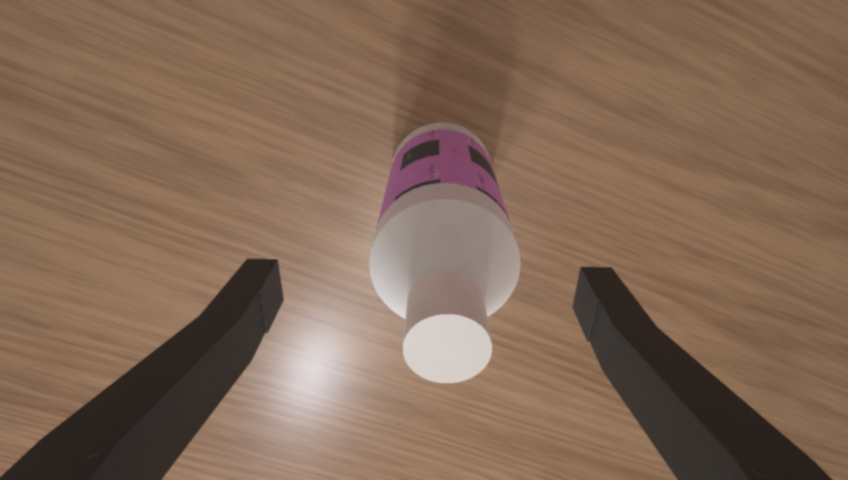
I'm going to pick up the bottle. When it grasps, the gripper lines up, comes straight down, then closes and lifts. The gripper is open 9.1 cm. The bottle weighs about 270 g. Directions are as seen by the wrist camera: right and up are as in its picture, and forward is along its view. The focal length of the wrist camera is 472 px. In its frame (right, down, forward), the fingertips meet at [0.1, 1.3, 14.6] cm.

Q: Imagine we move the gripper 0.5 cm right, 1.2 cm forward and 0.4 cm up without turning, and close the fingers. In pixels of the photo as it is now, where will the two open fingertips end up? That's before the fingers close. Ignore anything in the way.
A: [307, 265] and [580, 272]

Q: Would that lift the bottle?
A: No.

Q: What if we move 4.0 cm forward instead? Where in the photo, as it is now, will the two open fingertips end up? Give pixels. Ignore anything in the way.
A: [311, 271] and [543, 277]

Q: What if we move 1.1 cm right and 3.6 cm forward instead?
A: [337, 272] and [574, 278]

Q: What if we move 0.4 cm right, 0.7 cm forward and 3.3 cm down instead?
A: [300, 378] and [580, 386]

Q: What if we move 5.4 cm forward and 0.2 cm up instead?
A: [319, 264] and [535, 269]

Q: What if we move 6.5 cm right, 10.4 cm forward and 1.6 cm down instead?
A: [463, 293] and [636, 297]

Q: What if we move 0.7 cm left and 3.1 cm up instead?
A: [257, 178] and [551, 185]

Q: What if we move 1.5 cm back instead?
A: [264, 284] and [593, 292]
